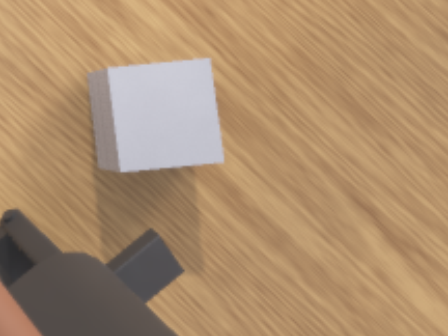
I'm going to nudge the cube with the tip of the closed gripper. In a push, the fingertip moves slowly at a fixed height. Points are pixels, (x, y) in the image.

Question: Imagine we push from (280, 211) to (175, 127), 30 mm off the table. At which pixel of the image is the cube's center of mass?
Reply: (152, 115)

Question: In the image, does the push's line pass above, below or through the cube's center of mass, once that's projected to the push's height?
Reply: Through it

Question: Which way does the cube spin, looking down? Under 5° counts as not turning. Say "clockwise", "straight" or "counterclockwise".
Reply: straight
